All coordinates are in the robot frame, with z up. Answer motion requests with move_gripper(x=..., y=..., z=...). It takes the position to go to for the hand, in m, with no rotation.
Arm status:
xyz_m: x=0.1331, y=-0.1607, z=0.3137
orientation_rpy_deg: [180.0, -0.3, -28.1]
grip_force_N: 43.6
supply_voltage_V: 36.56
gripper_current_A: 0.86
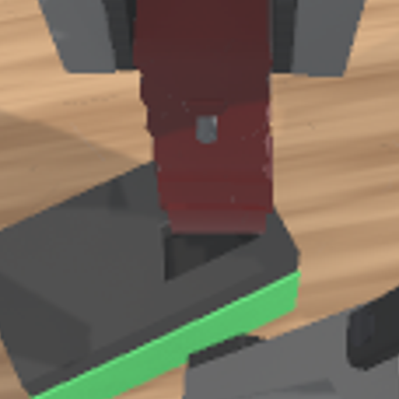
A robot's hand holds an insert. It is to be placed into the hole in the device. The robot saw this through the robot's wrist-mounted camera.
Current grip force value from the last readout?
43.6 N
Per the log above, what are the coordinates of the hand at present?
x=0.1331, y=-0.1607, z=0.3137
